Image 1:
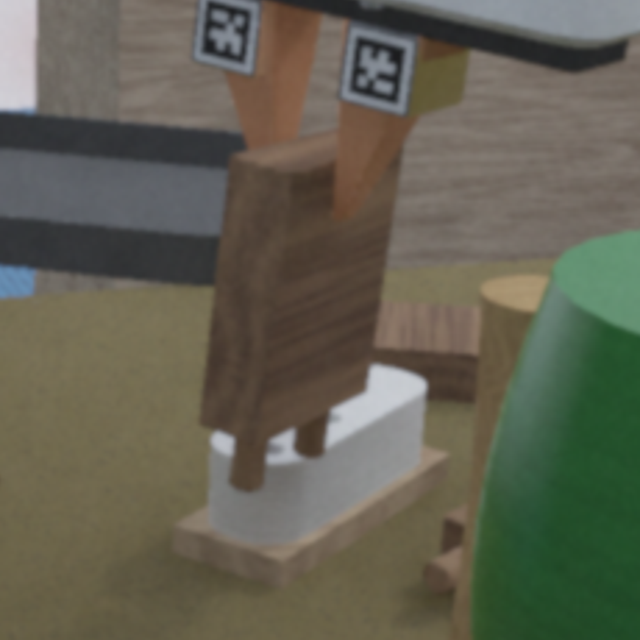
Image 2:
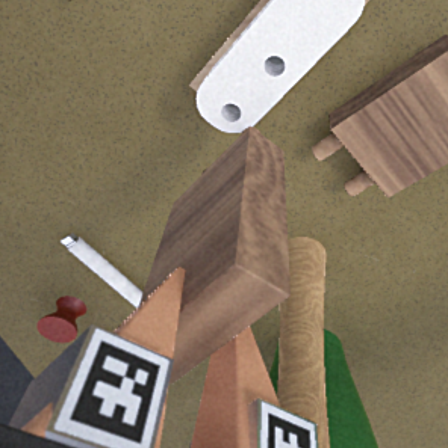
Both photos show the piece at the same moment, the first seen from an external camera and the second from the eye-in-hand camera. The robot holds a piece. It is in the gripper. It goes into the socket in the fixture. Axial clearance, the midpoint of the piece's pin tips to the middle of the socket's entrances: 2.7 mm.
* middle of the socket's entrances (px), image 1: (298, 432)
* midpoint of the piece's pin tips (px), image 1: (277, 468)
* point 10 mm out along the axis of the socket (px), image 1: (300, 395)
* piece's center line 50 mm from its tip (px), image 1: (304, 267)
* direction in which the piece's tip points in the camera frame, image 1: [-0.12, 0.94, 0.33]
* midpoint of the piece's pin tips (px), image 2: (230, 155)
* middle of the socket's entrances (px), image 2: (252, 90)
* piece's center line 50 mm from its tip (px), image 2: (215, 245)
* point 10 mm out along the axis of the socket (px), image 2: (249, 100)
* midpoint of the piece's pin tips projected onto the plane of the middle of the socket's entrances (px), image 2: (231, 152)
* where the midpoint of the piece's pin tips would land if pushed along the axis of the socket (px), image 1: (277, 479)
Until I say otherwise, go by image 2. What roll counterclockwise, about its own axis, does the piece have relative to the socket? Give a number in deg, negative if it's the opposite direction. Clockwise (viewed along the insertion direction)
0
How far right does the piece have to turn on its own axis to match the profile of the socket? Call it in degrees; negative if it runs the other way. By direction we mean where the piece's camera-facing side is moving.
0
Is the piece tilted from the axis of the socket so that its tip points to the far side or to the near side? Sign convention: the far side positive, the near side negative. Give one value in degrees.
-1
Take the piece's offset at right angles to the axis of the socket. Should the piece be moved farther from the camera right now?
No
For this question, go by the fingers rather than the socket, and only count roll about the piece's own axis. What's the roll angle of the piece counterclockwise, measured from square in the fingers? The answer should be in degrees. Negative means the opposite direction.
0
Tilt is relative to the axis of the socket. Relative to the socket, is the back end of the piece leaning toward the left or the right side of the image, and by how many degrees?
Toward the right side, 4 degrees
